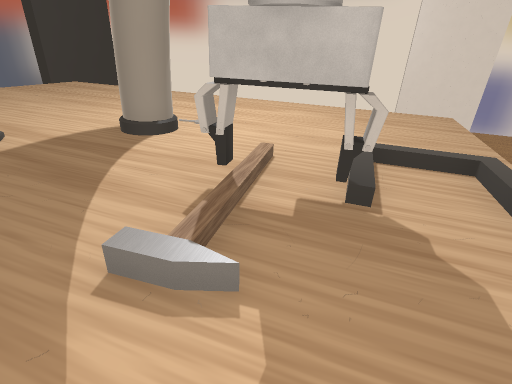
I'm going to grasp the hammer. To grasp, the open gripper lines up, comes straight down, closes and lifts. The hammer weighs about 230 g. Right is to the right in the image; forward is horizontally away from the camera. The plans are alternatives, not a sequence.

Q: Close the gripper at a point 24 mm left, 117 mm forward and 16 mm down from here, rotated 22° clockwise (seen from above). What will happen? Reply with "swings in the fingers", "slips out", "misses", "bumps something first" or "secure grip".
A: swings in the fingers

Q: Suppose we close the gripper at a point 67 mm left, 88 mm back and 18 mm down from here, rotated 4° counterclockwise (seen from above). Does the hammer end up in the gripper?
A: Yes

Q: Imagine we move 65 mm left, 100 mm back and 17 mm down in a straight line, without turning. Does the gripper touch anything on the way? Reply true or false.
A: false

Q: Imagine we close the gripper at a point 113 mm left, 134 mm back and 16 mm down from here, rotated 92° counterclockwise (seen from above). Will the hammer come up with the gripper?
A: Yes

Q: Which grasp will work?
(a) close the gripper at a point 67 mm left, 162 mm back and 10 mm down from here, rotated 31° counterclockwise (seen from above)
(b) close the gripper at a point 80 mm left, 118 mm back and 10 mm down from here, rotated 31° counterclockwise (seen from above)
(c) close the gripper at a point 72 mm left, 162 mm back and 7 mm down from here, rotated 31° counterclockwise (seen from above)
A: (b)

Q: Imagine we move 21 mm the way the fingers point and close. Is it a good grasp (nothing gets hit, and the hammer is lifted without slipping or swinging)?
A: No.
